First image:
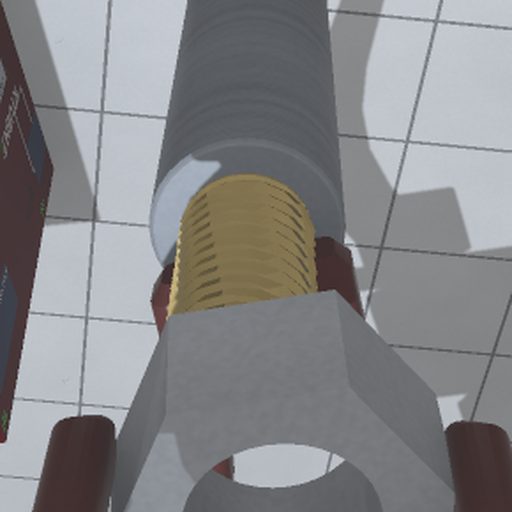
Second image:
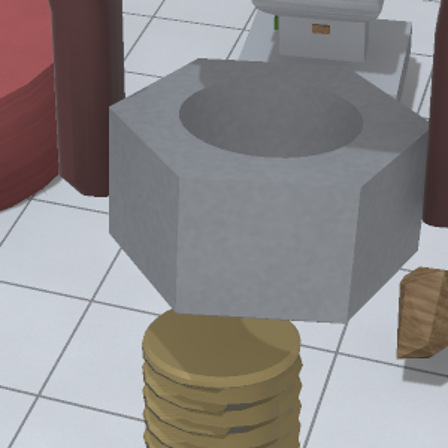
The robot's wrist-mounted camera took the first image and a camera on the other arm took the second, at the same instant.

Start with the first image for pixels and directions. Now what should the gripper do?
Tilt the held hex nut's rear end 3° left and 3° to the near side, pivoting on its leading end. Move the held hex nut 3.4 mm left and 2.8 mm to the far side. Then push it straight on.
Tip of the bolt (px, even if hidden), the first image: [239, 383]
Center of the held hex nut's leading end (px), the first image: [274, 415]
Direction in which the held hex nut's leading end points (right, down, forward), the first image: [-0.02, -0.39, 0.92]
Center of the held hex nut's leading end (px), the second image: [262, 244]
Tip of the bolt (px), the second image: [221, 335]
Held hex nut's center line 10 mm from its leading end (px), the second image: [268, 151]
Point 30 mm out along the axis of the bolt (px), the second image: [221, 39]
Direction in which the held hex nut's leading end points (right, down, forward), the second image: [-0.04, 0.89, 0.45]
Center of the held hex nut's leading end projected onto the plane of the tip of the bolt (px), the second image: [261, 324]
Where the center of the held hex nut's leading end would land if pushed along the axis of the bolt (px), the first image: [275, 359]
